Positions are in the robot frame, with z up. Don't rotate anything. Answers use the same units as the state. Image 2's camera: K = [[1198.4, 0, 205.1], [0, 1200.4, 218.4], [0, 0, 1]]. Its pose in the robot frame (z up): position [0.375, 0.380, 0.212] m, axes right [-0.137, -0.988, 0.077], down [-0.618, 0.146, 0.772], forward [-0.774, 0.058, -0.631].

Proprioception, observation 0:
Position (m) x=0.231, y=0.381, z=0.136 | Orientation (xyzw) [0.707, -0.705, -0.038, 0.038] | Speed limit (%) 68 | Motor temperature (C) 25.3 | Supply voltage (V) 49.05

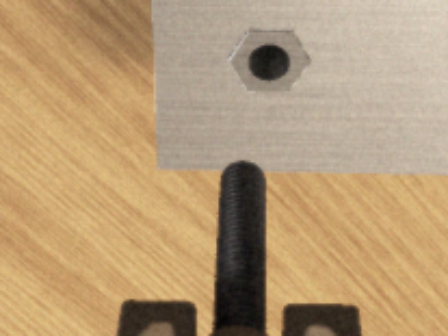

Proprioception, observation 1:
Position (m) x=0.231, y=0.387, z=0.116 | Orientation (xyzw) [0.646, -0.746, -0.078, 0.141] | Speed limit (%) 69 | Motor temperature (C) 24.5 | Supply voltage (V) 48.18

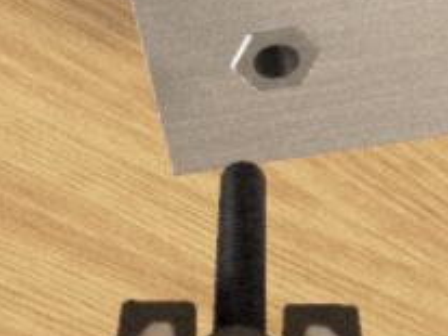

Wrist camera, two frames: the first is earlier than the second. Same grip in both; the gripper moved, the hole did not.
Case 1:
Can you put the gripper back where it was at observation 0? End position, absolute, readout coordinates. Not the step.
x=0.231, y=0.381, z=0.136
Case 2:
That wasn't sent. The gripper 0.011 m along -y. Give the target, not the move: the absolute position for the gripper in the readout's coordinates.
x=0.231, y=0.376, z=0.116
